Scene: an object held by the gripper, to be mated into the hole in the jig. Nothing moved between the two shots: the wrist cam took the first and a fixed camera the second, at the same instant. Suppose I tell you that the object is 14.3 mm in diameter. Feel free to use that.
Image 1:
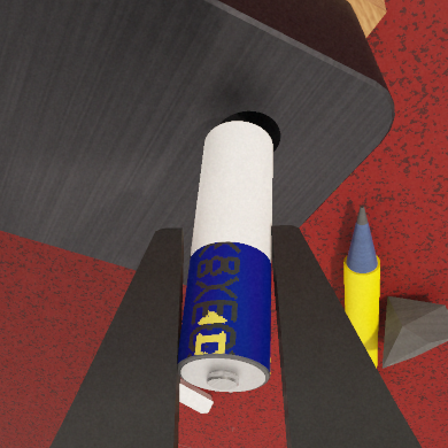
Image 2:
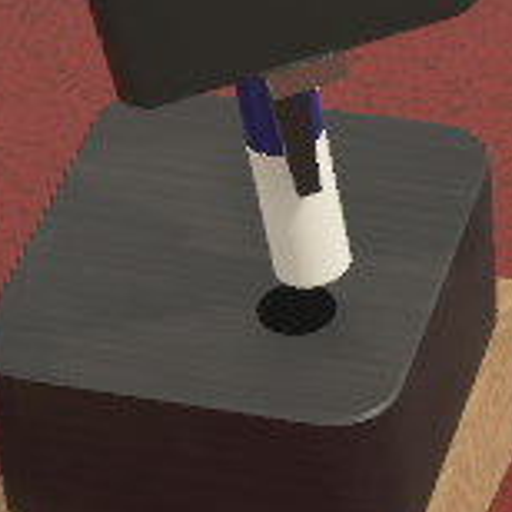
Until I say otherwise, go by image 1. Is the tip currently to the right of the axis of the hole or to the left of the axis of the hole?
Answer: left

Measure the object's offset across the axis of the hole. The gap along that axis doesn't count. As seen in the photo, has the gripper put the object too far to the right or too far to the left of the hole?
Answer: It has put it too far to the left.

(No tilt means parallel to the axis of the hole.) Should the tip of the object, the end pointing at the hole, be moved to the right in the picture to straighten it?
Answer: No

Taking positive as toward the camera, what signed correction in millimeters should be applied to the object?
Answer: -4 mm

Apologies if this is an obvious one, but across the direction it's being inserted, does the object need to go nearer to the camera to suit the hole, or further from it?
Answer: further

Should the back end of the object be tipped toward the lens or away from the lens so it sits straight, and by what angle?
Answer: Toward the lens, 4.0°

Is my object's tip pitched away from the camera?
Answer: No.
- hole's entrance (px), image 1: (247, 138)
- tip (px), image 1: (238, 145)
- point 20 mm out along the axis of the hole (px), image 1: (253, 201)
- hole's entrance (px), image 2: (296, 308)
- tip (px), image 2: (312, 265)
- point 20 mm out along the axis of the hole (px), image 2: (288, 226)
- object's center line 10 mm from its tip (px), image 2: (303, 222)
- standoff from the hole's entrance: 8 mm
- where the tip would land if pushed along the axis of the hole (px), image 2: (315, 296)
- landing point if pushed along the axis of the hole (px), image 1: (236, 123)
